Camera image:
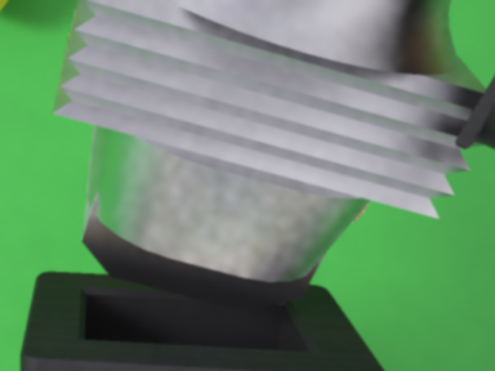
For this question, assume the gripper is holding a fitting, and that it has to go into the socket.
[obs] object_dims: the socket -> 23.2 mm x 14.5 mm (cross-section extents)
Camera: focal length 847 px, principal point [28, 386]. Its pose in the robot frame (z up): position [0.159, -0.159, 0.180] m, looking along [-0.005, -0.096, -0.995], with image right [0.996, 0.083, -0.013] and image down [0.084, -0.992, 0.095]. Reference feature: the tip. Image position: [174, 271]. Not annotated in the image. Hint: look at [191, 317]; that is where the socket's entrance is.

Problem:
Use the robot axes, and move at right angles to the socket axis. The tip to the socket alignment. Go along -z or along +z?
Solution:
+z
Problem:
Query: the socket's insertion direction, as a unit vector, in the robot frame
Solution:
[0.05, -0.93, -0.36]
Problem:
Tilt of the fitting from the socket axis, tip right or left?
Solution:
Left
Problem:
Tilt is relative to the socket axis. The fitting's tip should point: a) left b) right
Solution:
b
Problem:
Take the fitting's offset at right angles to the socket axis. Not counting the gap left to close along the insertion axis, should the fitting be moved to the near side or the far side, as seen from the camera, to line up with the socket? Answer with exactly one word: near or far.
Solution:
near
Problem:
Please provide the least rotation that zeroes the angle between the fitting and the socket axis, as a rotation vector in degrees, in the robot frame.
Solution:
[-14, -5, 11]
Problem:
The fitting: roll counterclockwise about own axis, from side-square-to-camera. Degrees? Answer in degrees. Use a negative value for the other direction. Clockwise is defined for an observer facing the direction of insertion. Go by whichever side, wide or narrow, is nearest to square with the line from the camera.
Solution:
13.3
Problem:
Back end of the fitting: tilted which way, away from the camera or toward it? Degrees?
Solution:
Toward the camera, 11.8°
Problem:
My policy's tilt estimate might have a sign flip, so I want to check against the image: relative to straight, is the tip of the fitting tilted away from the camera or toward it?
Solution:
The tip is tilted away from the camera.
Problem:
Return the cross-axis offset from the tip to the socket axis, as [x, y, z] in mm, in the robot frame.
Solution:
[2.2, -0.5, 1.5]
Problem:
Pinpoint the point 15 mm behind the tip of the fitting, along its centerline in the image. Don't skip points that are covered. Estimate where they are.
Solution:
[226, 145]
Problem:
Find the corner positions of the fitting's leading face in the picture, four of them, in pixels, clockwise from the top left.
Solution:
[112, 234], [233, 266], [240, 310], [109, 276]
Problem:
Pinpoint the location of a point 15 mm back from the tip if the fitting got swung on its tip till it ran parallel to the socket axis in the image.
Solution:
[189, 129]
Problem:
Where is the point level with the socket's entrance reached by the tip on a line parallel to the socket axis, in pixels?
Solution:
[169, 311]
